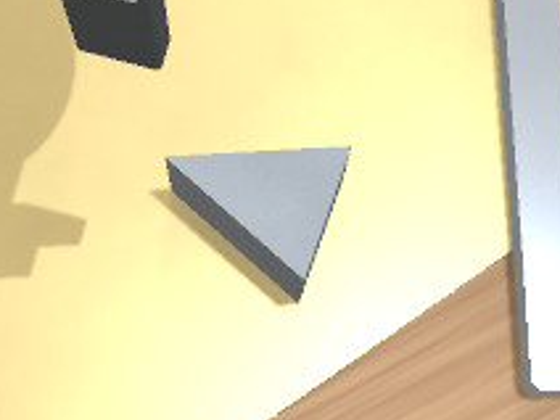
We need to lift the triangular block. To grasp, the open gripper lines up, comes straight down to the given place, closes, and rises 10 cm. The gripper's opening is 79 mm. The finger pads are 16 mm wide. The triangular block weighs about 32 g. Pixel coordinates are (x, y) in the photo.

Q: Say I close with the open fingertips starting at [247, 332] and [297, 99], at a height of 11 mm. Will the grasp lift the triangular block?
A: Yes.
